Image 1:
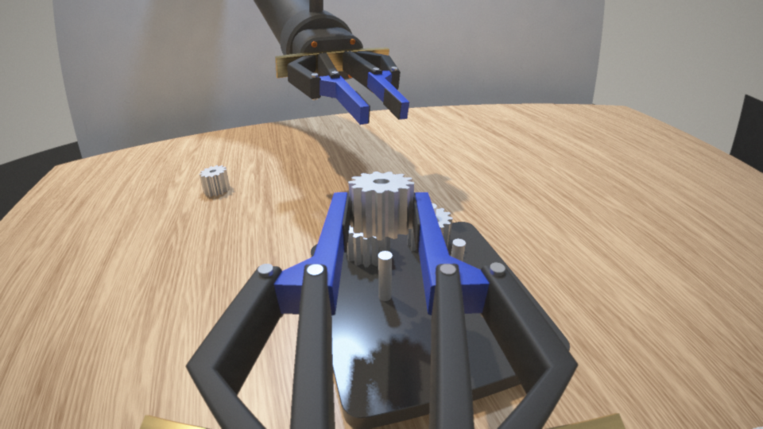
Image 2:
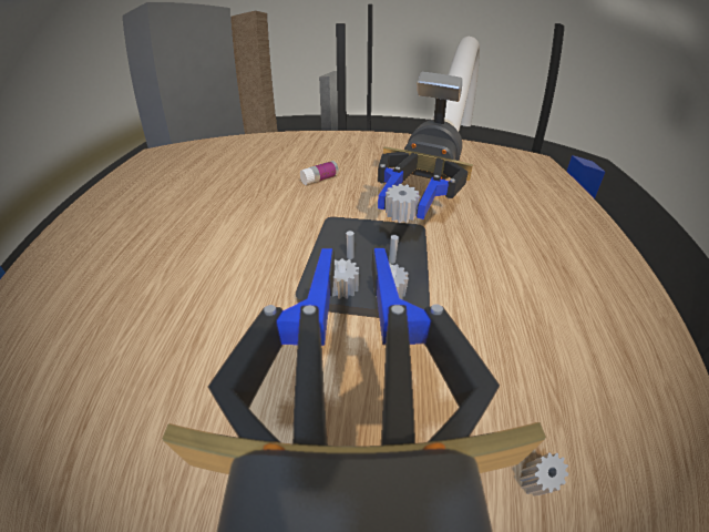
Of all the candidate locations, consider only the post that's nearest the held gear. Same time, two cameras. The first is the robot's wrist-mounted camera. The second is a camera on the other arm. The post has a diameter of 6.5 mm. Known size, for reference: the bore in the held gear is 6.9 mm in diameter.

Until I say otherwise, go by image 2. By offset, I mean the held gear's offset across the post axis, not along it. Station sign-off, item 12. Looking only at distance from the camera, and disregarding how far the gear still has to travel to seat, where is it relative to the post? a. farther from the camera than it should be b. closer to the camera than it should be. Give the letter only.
a
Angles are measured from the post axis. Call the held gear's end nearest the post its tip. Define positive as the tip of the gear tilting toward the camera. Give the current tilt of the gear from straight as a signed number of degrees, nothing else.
-7
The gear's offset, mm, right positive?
3.2 mm
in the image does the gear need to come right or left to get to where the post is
left
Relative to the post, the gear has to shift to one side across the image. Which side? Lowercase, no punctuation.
left
